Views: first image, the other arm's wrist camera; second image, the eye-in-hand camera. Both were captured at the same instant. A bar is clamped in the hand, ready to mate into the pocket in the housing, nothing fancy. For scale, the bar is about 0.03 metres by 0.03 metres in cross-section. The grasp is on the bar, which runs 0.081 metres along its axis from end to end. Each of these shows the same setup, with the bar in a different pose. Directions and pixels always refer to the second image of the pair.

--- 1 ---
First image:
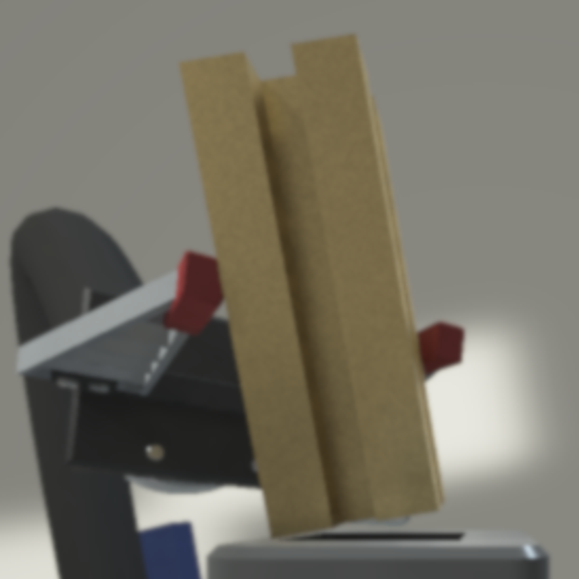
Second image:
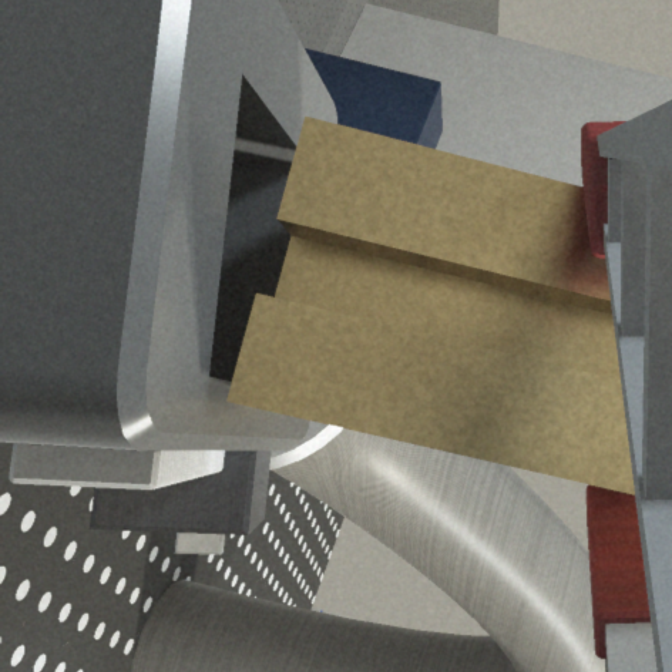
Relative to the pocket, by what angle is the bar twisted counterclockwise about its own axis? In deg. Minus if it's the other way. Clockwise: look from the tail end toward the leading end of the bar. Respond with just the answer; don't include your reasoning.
+1
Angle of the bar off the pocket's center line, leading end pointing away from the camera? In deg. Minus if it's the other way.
-3
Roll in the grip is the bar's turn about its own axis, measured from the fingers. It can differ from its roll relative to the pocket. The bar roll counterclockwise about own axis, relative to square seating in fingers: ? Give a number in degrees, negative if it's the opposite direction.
-32

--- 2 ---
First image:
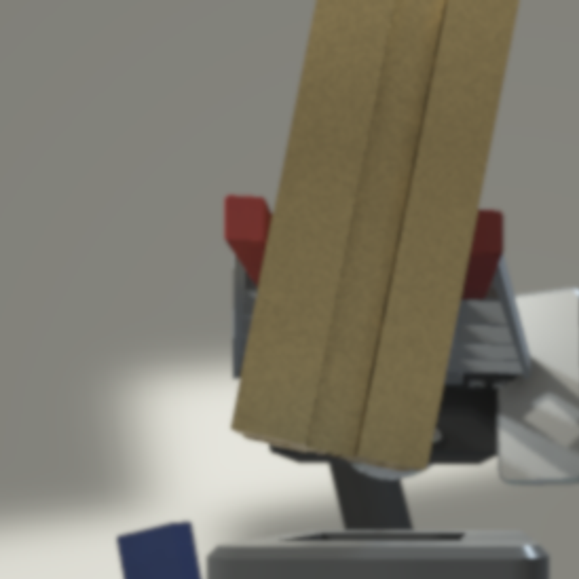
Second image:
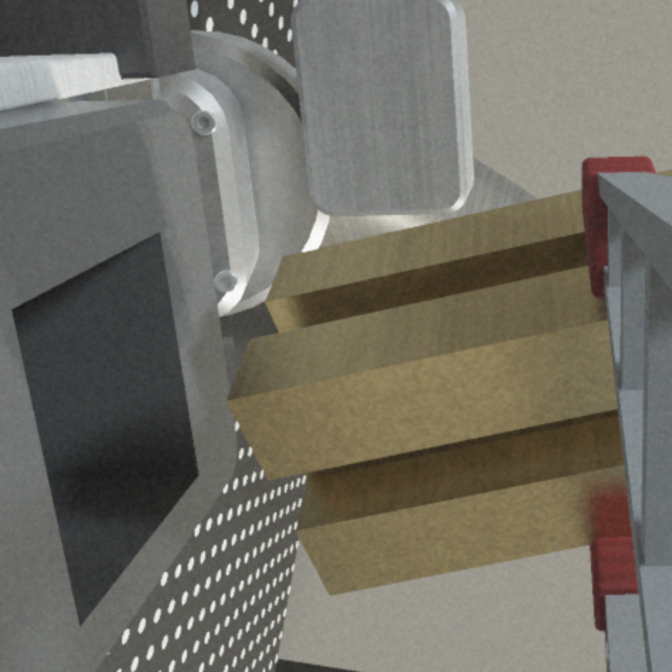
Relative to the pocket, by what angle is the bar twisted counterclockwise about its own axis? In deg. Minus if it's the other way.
+16
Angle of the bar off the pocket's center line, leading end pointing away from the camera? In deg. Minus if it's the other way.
+5
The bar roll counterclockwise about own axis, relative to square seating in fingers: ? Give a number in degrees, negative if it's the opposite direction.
+8
